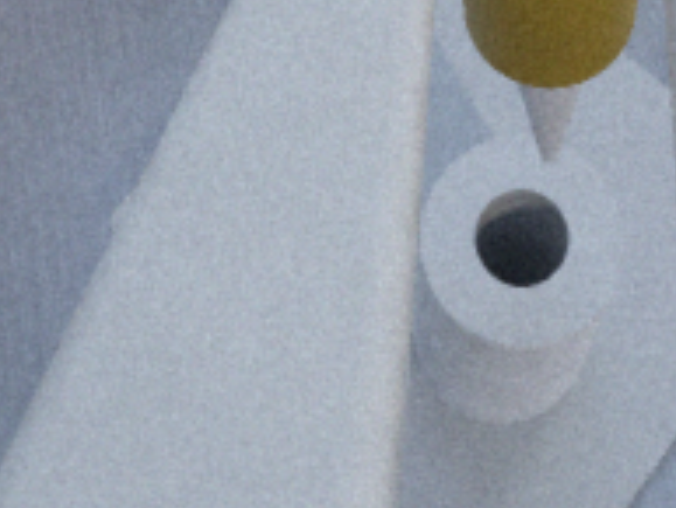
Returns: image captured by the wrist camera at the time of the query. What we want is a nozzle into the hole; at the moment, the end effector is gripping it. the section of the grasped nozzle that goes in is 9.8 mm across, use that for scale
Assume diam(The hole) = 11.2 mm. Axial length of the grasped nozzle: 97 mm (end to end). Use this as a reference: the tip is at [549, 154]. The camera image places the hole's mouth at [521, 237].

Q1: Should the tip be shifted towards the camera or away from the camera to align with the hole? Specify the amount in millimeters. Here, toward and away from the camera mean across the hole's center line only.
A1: Towards, 1 mm

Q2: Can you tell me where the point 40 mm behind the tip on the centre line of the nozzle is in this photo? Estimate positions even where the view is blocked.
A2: [549, 10]

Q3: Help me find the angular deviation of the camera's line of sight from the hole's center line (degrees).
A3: 15.8°

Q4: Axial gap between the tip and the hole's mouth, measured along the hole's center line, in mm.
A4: 30 mm

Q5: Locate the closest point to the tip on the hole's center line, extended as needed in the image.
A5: [540, 157]

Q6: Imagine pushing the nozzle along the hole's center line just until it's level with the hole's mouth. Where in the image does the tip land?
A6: [530, 234]

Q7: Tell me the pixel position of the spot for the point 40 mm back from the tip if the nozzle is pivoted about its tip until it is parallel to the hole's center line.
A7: [584, 12]
